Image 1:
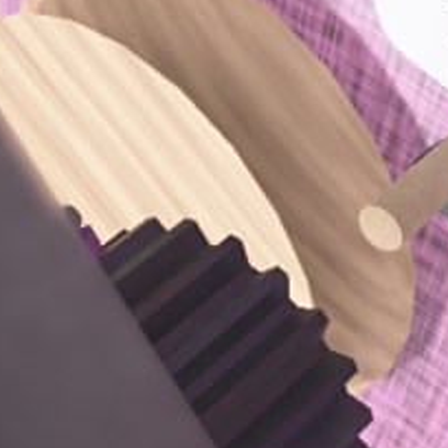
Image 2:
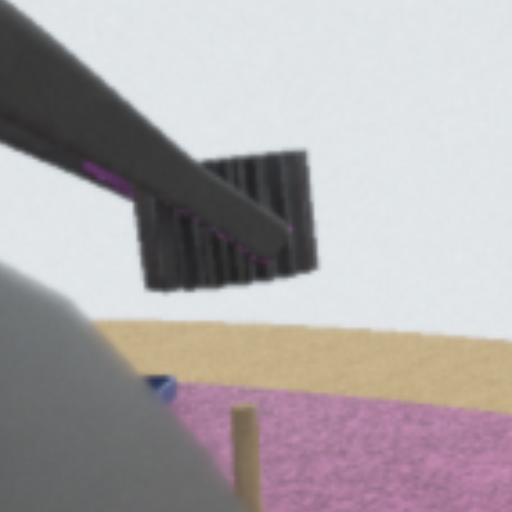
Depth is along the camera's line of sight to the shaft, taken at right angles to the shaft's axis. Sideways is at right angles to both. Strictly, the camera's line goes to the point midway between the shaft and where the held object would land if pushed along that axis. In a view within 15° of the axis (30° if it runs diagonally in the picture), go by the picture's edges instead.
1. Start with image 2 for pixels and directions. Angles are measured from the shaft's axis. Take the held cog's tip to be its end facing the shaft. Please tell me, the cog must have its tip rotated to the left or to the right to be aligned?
To the left.
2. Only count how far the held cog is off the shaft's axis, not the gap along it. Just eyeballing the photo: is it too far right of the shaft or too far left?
It's too far left.
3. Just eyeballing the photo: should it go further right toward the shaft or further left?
It should go further right.
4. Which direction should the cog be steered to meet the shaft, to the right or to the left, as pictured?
It should be steered to the right.
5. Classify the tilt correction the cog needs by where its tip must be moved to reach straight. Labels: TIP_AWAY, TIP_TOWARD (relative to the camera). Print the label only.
TIP_TOWARD
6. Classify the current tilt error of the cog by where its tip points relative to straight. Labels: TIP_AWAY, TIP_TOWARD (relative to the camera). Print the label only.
TIP_AWAY
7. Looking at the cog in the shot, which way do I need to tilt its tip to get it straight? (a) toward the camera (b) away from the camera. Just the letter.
a
